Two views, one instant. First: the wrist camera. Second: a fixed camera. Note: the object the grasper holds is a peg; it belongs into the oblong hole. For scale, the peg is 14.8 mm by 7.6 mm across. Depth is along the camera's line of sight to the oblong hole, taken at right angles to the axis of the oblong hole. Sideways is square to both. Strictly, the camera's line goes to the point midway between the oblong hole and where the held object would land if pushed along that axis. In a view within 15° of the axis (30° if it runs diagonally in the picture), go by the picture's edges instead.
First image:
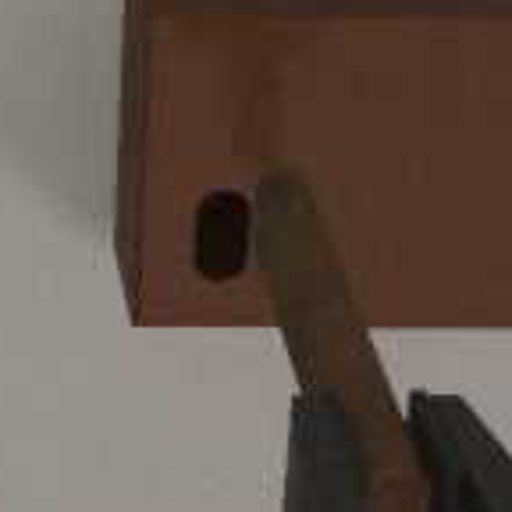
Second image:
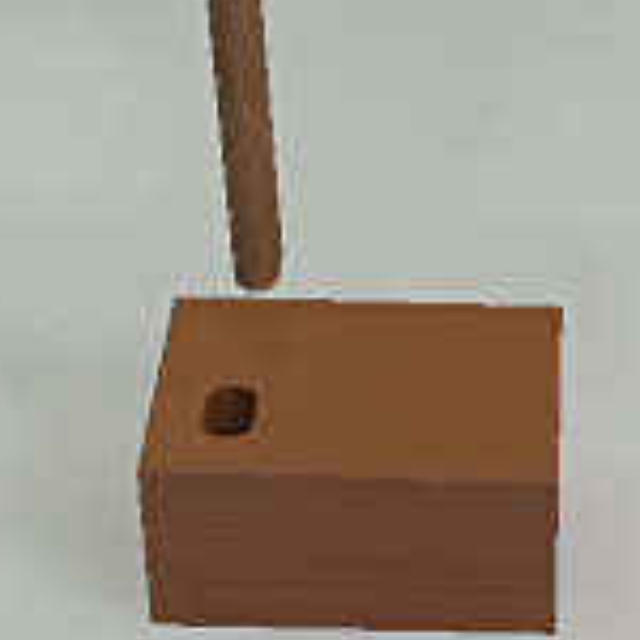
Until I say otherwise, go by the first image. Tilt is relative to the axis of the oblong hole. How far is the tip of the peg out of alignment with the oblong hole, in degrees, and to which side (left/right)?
2 degrees, right

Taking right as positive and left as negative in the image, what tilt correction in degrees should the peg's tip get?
-2°

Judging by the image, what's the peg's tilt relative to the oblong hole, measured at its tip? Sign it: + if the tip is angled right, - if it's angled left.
2°

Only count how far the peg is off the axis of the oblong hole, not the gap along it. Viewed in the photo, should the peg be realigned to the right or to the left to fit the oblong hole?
Left

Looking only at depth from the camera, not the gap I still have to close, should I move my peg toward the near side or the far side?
Toward the far side.
